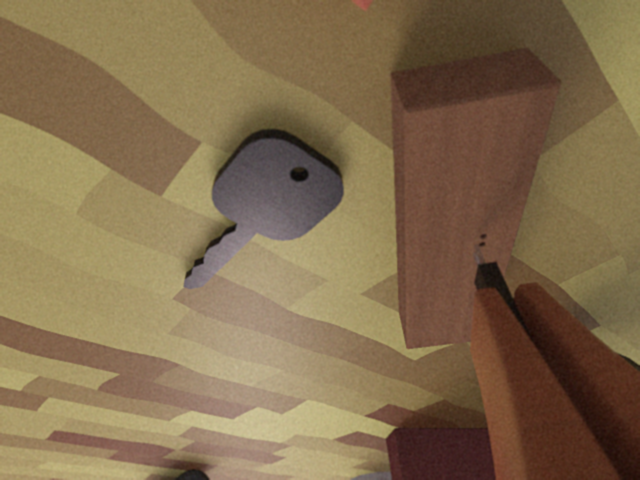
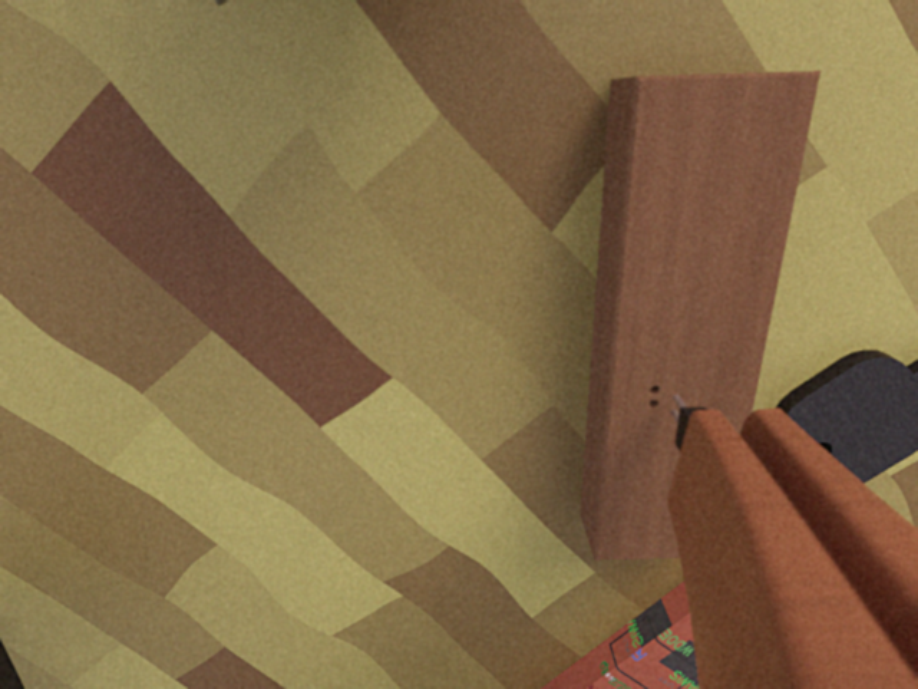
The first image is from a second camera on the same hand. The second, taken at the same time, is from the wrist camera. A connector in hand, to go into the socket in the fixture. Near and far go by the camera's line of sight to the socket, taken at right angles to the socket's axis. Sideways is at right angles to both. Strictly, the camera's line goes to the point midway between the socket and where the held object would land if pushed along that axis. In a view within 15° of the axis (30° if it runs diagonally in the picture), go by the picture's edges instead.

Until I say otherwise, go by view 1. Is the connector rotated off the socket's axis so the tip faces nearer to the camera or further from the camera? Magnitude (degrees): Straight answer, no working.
0°
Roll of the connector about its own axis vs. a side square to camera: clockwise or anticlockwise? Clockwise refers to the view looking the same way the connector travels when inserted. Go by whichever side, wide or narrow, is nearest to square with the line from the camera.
Clockwise
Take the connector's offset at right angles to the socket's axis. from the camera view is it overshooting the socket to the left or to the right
to the left
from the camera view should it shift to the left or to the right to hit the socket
to the right
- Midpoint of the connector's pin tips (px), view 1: (475, 249)
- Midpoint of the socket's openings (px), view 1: (483, 240)
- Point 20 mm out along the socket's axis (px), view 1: (520, 322)
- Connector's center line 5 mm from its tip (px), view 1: (483, 268)
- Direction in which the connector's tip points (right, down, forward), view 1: [-0.05, -0.73, 0.68]
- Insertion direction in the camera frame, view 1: [-0.05, -0.73, 0.68]
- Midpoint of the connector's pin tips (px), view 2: (674, 404)
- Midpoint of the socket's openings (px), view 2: (654, 397)
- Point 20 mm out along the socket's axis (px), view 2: (706, 473)
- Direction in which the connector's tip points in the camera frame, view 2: [-0.01, -0.39, 0.92]
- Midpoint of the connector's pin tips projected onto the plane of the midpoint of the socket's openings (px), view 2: (669, 397)
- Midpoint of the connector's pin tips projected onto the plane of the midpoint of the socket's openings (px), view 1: (471, 241)
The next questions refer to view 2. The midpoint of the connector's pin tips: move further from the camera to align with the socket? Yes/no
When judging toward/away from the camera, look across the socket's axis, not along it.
No
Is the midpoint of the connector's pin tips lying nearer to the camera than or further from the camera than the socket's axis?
Further
